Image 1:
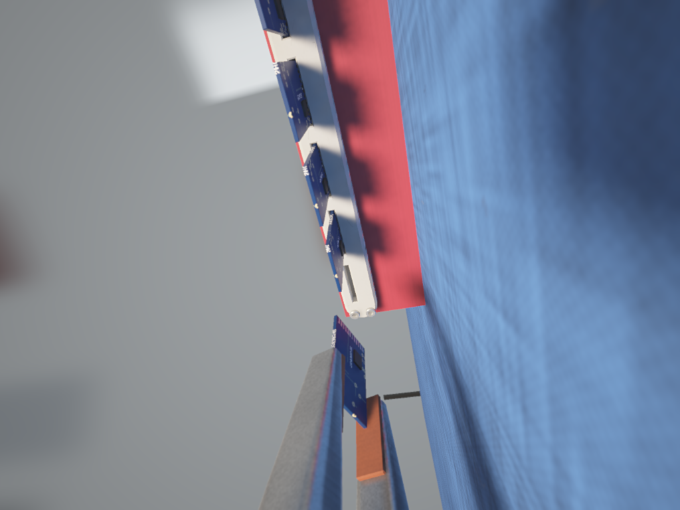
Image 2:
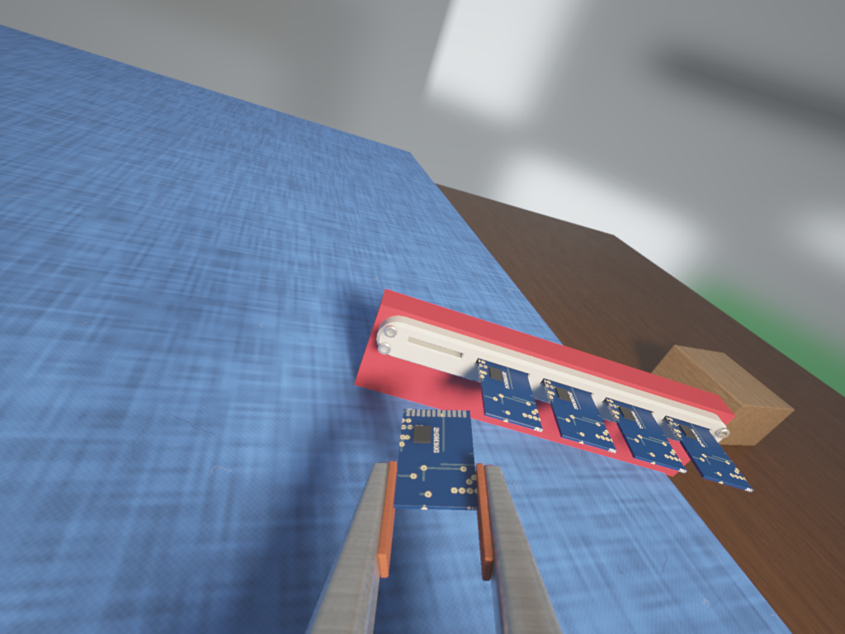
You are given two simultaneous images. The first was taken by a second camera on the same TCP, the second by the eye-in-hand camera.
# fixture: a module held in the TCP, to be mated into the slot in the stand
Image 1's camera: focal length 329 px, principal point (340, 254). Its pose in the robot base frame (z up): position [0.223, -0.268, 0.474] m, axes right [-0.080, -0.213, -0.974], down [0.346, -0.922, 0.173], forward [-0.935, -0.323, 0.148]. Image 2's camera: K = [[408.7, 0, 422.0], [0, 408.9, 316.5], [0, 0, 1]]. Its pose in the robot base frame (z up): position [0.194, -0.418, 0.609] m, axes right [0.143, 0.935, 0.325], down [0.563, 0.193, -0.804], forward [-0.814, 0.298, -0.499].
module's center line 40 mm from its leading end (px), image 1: (348, 405)
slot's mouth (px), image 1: (350, 284)
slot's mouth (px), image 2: (435, 348)
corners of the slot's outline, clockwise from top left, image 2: (408, 337), (463, 354), (460, 358), (406, 342)
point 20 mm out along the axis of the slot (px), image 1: (350, 306)
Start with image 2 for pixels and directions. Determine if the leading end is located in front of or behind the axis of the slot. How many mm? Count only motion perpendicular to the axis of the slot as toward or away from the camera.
behind, 0.6 mm
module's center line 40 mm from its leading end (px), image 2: (435, 501)
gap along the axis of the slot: 41.8 mm
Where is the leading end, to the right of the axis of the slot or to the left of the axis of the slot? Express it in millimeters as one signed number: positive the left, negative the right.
-1.2
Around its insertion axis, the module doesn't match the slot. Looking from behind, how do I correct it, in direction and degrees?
Clockwise by 20°
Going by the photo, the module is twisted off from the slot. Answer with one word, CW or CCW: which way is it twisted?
CCW
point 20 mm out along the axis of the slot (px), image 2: (434, 374)
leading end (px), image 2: (436, 410)
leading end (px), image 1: (349, 332)
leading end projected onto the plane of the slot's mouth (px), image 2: (437, 349)
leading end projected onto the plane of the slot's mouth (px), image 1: (350, 282)
